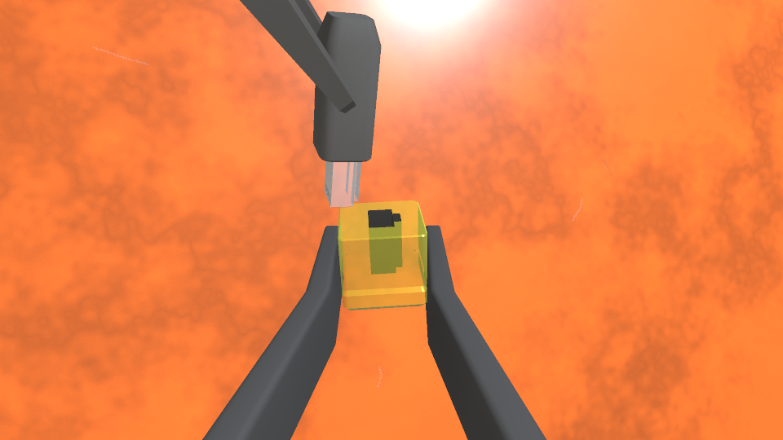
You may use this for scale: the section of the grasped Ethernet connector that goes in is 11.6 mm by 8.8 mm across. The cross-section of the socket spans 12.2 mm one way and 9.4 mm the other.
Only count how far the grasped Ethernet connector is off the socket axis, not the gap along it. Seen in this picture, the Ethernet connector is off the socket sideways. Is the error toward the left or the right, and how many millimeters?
Toward the left, 12.1 mm
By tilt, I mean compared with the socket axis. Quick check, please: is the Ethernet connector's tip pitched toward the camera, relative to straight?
No
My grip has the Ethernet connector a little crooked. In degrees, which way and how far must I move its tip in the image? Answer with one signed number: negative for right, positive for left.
-7°
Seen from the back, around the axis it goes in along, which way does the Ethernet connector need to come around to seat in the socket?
Clockwise
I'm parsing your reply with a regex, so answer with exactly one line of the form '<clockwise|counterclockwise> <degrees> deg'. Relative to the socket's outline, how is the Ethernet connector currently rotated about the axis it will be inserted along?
counterclockwise 12 deg
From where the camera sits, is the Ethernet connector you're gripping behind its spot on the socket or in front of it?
Behind
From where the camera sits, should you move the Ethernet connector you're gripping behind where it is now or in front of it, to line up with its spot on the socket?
In front
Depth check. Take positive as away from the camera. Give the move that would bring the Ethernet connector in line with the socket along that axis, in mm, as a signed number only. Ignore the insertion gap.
-7.3
